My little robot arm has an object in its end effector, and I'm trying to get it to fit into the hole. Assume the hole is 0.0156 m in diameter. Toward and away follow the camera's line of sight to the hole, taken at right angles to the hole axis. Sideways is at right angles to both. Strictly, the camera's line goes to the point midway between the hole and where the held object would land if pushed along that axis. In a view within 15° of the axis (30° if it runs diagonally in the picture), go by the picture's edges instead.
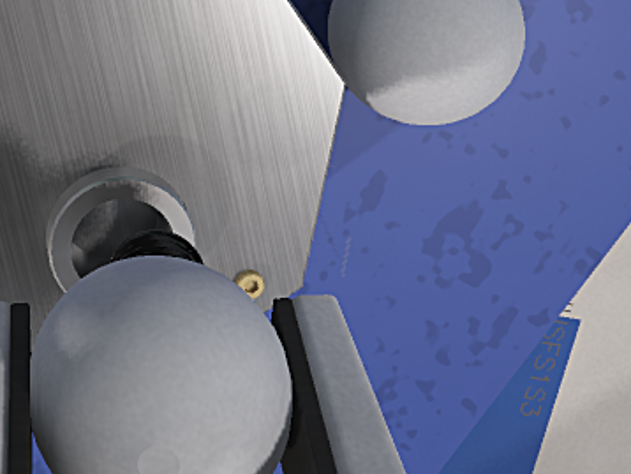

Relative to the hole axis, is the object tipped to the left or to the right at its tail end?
left

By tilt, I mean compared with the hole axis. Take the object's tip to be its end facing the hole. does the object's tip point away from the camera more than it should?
yes

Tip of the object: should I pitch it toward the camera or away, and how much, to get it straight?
Toward, 5°

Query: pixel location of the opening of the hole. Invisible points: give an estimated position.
x=123, y=248

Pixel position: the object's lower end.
x=156, y=274

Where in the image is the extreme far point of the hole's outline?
x=140, y=293

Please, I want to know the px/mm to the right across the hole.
6.8

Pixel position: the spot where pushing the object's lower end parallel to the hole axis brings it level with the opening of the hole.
x=145, y=246
